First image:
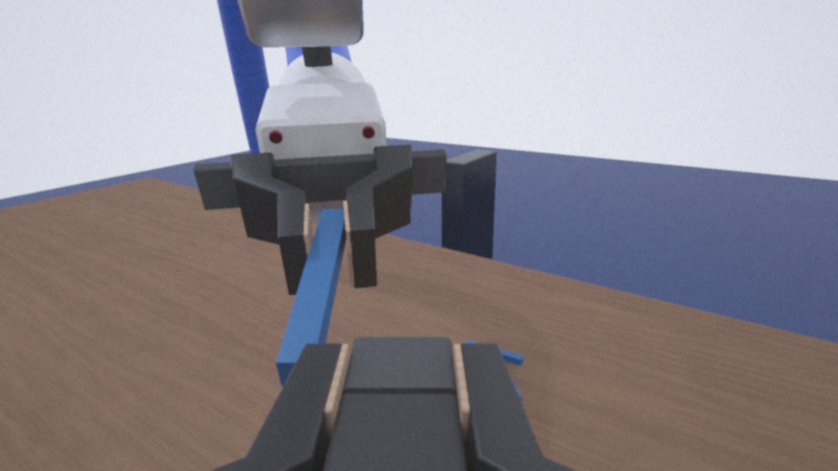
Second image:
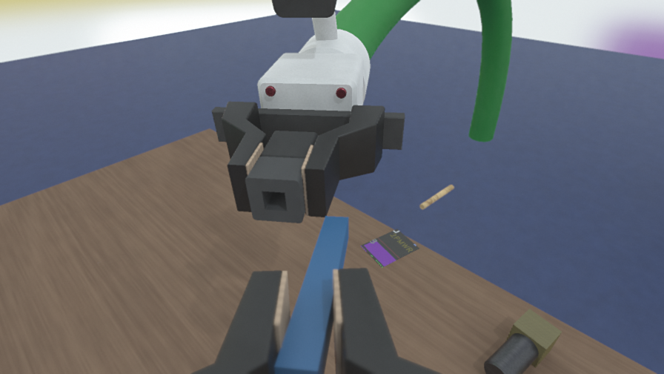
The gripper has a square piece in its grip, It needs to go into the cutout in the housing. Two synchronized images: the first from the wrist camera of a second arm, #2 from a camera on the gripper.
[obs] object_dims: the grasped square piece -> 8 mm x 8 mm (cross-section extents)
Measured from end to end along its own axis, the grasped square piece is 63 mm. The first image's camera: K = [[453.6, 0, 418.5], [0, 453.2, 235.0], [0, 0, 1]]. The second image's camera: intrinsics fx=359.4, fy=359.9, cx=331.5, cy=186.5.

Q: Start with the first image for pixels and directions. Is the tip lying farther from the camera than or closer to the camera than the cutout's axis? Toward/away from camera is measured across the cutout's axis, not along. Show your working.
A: The first image: tip at [296, 374], cutout at [403, 377]
The second image: tip at [337, 227], cutout at [274, 201]
Let g be the gap along the axis, d the offset away from the first image's camera, and s the offset to the right in the first image
s ≈ -21.9 mm
In the first image it looks -0.4 mm out along the axis: 0.62 g - 0.77 d - 0.14 s = -0.4
In the second image it looks -0.5 mm out along the axis: 0.66 g + 0.58 d + 0.48 s = -0.5
Solving: g = 6.6 mm, d = 9.8 mm
=> farther
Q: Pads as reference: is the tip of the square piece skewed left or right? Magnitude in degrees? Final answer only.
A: 9 degrees left
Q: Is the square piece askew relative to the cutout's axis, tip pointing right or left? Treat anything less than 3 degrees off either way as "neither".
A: right
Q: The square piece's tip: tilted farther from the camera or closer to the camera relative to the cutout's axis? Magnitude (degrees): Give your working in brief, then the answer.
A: Tip at [296, 374]
50 mm back along its center line: [330, 242]
If it were straight, that would be at [335, 274]
The difference has a component of 32.7 px closer to the camera
At about 2.86 px/mm, that's 32.7 / 2.86 = 11.4 mm
Its back end leans asin(11.4 / 50) = 13° that way, so its tip points farther from the camera
=> 13 degrees farther
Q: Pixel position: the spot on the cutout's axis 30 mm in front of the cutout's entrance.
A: [406, 303]
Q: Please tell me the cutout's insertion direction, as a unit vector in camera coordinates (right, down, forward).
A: [0.00, 0.36, -0.93]
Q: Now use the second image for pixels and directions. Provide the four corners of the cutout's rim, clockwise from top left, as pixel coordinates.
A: [261, 191], [284, 192], [287, 211], [264, 209]
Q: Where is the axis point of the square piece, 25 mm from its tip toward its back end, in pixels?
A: [326, 268]
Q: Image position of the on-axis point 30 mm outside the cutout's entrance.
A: [246, 262]
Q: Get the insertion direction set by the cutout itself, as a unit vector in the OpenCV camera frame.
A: [0.14, -0.57, 0.81]
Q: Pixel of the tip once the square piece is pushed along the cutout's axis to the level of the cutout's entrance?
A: [339, 215]
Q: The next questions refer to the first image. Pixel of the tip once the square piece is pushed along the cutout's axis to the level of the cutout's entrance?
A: [289, 394]
